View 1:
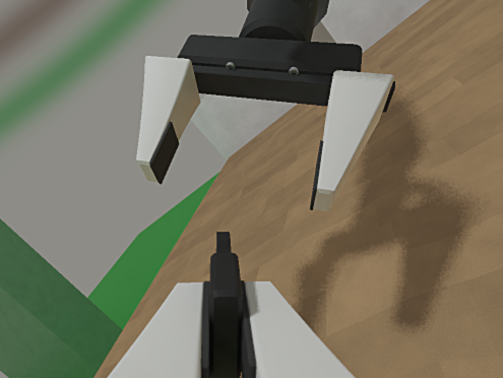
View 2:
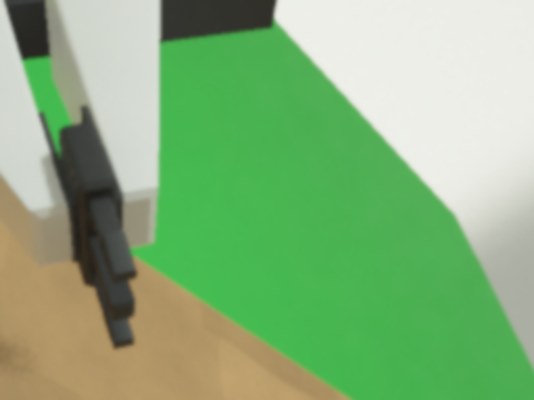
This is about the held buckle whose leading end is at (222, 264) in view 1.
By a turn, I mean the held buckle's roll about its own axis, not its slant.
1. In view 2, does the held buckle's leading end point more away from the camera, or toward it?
Toward
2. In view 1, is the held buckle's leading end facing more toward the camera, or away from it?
Away
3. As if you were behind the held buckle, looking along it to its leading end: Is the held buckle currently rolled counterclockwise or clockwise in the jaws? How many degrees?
0 degrees
